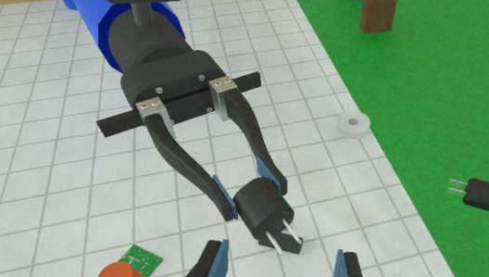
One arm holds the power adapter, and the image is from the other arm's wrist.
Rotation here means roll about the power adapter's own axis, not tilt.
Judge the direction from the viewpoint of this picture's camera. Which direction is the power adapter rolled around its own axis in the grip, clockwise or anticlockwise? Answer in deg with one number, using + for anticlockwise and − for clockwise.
24

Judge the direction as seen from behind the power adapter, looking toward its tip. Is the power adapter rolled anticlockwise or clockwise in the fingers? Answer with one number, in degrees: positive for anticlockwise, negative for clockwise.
-24

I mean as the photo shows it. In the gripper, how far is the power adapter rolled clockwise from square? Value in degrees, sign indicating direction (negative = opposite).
-24

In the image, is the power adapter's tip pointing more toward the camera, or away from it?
Toward
